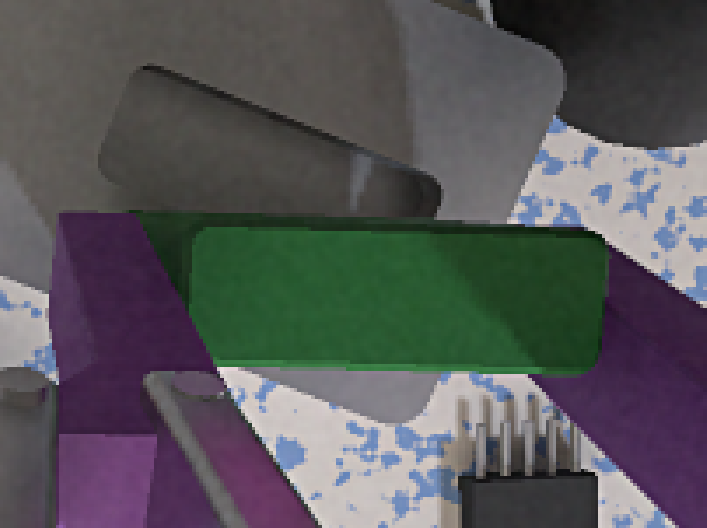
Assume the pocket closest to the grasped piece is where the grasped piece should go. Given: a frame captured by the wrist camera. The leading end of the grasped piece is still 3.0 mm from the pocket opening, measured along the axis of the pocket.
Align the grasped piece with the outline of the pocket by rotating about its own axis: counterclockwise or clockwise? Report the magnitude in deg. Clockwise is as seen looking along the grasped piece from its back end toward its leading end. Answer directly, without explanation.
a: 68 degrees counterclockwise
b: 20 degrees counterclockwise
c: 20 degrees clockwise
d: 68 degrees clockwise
c
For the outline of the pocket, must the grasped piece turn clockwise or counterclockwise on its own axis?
Clockwise
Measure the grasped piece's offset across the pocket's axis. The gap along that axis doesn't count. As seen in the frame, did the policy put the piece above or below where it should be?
Below
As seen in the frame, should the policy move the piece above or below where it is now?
Above
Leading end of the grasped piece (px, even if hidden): (274, 272)
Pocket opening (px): (270, 178)
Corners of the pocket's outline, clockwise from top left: (137, 57), (450, 182), (401, 296), (90, 174)
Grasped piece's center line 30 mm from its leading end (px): (362, 291)
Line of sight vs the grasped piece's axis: 19 degrees
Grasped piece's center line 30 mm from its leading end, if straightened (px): (362, 291)
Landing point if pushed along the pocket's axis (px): (267, 270)
